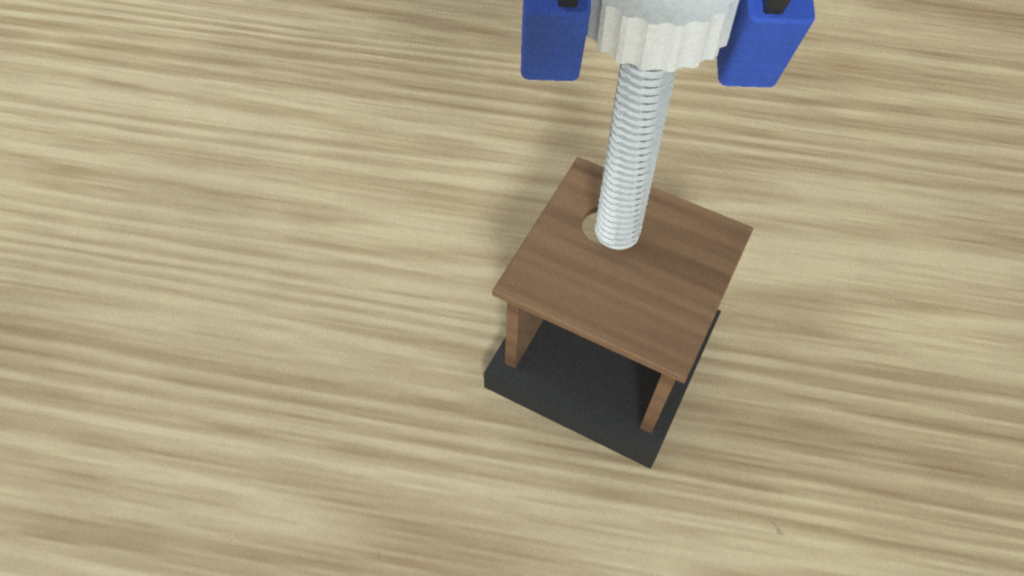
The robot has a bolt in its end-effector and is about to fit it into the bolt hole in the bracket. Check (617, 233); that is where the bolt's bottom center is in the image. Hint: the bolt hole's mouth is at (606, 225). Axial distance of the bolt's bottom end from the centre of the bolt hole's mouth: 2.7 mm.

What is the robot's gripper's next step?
Tilt the bolt's back end 2 degrees nearer to the camera, pivoting on its bottom. Shift the bolt 2.8 mm to the left and 3.5 mm further from the camera. Then push it straight in.
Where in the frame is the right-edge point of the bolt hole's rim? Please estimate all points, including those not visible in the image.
(630, 230)
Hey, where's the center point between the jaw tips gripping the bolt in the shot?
(647, 54)
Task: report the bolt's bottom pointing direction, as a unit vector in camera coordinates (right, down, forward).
[-0.01, 0.58, 0.82]
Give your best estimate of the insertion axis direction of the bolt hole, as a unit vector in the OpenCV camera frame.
[-0.03, 0.54, 0.84]
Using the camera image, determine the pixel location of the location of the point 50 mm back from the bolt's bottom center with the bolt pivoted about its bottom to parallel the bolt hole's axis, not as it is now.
(657, 55)
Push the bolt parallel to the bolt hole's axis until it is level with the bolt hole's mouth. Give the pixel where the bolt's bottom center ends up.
(615, 240)
